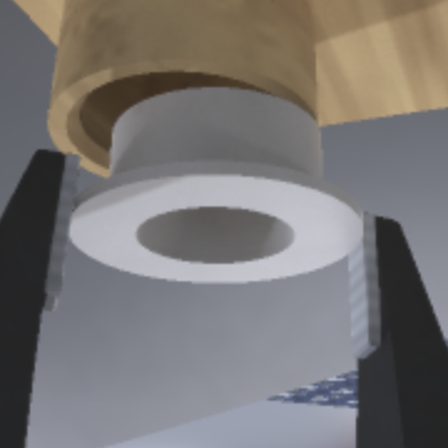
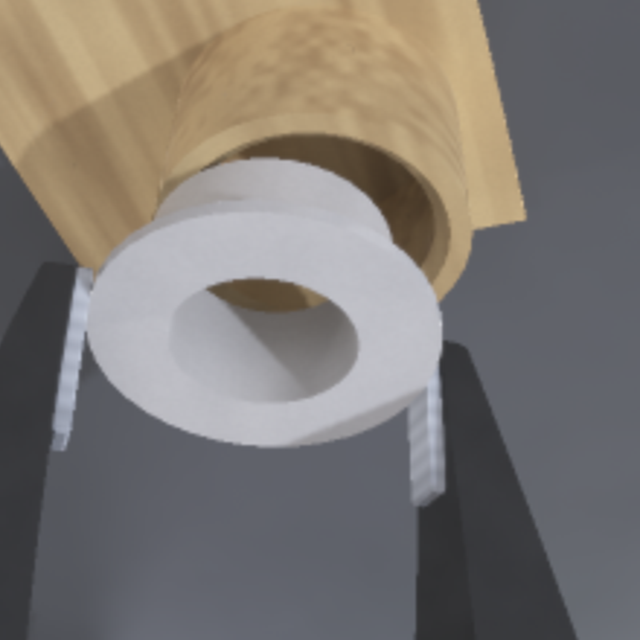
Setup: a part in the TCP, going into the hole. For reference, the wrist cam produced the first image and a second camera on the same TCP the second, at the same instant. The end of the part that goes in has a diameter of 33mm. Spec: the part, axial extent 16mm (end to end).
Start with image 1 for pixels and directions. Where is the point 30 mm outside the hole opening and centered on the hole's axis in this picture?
[176, 315]
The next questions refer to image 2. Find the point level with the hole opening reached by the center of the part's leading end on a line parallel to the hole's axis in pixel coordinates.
[271, 244]
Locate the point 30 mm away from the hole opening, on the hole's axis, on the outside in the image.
[304, 423]
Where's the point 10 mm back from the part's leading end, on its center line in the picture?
[265, 307]
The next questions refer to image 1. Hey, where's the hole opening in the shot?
[182, 134]
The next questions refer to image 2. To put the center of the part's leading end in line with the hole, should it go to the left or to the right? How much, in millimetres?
5 mm right
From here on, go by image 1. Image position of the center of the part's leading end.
[216, 141]
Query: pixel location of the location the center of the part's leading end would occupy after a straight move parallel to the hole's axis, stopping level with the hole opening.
[216, 131]
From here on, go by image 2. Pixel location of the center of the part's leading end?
[270, 253]
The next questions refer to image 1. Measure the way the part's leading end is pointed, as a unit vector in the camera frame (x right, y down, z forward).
[-0.02, -0.93, 0.37]
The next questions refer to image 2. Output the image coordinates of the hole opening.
[312, 241]
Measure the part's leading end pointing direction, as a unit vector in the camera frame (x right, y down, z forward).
[0.03, -0.77, 0.64]
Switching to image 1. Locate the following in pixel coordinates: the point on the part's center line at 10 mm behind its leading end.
[215, 199]
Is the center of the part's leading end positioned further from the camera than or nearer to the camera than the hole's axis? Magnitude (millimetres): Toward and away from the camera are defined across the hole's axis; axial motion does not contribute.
1 mm nearer
